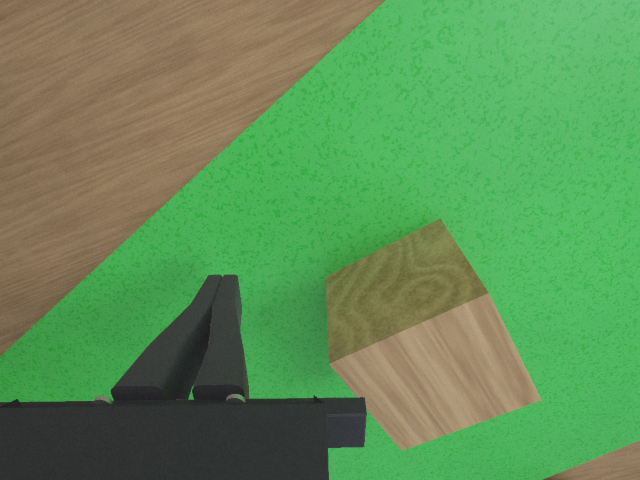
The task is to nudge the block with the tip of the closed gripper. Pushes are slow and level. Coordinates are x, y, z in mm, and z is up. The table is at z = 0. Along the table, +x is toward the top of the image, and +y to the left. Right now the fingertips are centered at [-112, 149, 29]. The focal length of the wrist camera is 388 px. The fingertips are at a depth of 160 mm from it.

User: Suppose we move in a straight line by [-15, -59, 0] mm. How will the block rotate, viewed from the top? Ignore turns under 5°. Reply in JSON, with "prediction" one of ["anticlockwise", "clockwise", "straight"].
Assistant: {"prediction": "straight"}

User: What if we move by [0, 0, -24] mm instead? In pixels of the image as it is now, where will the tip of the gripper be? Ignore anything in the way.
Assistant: [235, 263]
